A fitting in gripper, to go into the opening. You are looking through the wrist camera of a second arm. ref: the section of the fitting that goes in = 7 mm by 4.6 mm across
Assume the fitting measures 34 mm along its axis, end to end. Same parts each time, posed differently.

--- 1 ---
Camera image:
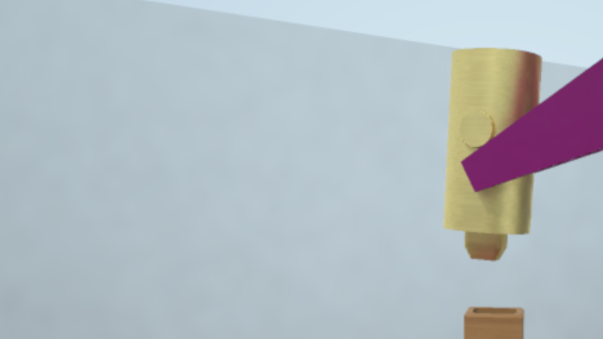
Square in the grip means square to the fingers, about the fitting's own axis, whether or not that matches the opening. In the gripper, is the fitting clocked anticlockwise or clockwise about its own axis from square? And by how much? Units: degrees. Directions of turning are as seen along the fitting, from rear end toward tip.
17 deg clockwise
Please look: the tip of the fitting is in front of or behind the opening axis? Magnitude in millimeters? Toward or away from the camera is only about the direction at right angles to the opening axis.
3.5 mm behind
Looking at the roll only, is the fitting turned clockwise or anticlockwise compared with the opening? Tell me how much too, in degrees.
17 deg clockwise
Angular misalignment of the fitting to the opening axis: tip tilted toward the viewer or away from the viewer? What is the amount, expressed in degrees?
0 deg
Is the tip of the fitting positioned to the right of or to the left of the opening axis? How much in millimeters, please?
1.8 mm left

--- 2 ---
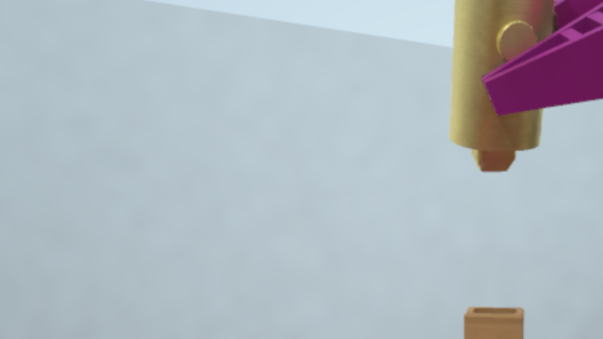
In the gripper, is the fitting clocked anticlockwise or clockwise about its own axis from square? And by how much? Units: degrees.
9 deg anticlockwise
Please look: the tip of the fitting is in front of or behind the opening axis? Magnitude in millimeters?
2.6 mm behind
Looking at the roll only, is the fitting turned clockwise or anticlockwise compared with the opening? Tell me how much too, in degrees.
21 deg anticlockwise
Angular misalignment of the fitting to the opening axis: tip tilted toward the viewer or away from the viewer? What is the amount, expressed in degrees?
18 deg away
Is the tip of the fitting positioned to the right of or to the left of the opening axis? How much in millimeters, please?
0.7 mm left

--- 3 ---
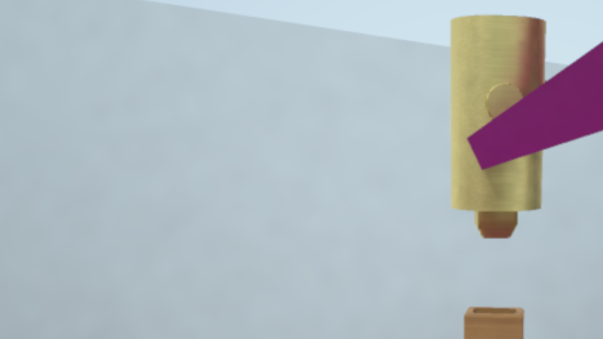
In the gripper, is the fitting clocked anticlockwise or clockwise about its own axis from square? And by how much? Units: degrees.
12 deg anticlockwise
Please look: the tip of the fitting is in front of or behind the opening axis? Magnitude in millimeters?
0.2 mm behind
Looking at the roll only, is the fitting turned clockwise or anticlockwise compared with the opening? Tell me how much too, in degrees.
12 deg anticlockwise
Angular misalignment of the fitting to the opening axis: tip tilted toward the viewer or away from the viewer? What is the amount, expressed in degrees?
4 deg away
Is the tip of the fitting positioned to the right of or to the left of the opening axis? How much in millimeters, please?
0.0 mm

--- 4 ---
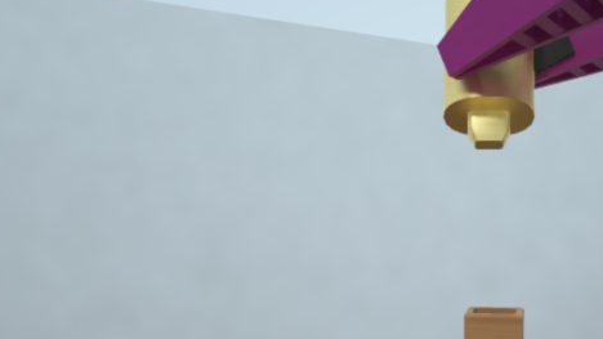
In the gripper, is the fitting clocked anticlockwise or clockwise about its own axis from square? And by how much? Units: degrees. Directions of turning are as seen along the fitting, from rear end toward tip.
24 deg anticlockwise
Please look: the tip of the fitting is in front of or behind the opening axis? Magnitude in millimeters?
0.6 mm in front
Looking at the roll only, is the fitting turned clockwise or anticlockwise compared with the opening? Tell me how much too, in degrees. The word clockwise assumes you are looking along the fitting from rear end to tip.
3 deg anticlockwise
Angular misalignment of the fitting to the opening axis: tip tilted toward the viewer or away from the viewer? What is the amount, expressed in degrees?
24 deg toward
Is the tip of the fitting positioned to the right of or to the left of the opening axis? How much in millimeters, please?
1.3 mm left

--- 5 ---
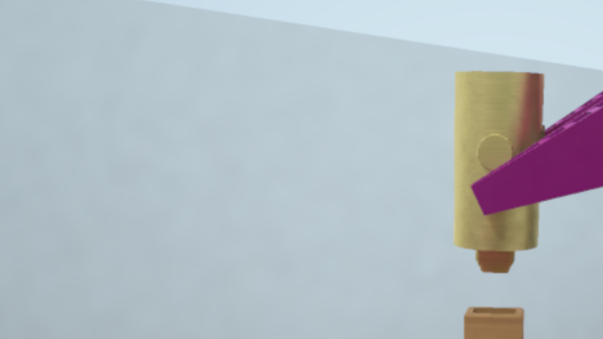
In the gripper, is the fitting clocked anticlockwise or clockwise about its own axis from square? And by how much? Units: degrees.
2 deg clockwise
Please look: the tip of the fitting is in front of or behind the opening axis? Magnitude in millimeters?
7.6 mm behind
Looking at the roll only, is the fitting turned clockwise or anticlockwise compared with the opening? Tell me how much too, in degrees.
1 deg clockwise
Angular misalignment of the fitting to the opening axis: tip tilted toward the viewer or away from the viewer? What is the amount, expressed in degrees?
6 deg away
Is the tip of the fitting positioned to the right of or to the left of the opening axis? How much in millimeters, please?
0.0 mm

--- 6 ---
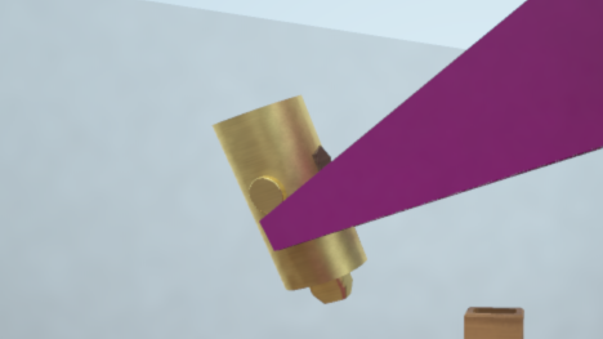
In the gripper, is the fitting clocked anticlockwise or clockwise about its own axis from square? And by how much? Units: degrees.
13 deg clockwise
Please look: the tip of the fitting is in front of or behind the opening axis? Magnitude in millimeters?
7.4 mm behind
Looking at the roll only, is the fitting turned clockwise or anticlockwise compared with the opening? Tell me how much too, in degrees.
11 deg clockwise
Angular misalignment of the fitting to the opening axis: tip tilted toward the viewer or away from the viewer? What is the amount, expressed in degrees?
8 deg away
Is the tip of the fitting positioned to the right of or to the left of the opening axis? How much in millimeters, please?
27.3 mm left
